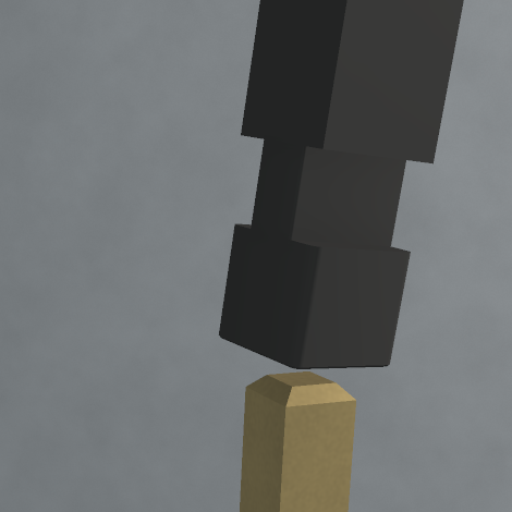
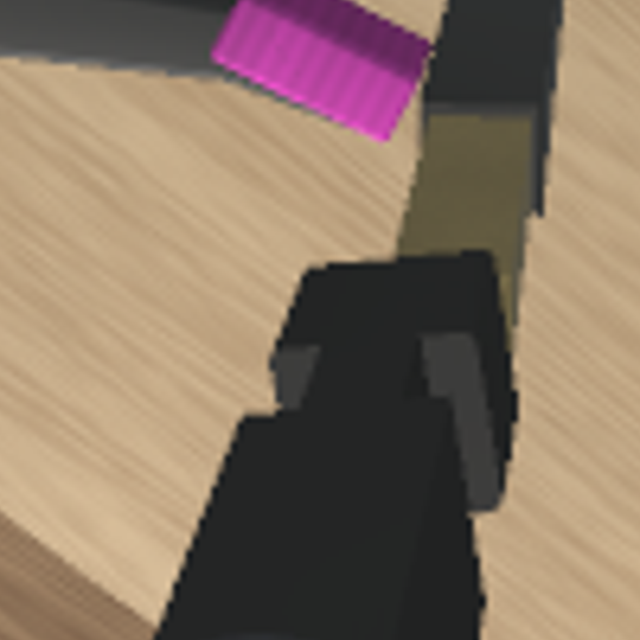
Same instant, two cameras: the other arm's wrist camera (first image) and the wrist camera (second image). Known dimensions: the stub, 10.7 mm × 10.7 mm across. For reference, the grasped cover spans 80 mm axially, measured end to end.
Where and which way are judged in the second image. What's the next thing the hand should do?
Swing the grasped cover's tail end 5° to the near side, pivoting on its leading end. Twist it 9° clockwise, as seen from its tail end. Shift the grasped cover 0.0029 m right and 0.0011 m to the far side. Then guide it straight on.
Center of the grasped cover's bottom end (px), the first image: (303, 351)
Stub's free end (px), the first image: (301, 378)
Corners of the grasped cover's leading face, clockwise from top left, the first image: (214, 336), (310, 335), (393, 367), (294, 370)
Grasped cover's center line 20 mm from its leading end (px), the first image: (328, 195)
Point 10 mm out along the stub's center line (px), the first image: (305, 303)
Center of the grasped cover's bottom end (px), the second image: (412, 341)
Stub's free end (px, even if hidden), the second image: (448, 339)
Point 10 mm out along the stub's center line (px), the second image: (438, 388)
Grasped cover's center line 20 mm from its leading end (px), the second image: (377, 468)
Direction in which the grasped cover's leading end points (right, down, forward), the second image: [0.00, -0.36, 0.93]
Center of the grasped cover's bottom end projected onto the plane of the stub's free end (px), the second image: (416, 321)
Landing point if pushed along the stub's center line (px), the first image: (301, 384)
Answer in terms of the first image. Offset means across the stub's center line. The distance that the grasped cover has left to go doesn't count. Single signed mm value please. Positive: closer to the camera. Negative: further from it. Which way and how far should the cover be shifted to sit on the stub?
-3.2
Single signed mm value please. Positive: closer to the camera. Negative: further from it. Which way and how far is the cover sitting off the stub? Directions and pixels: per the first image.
3.2
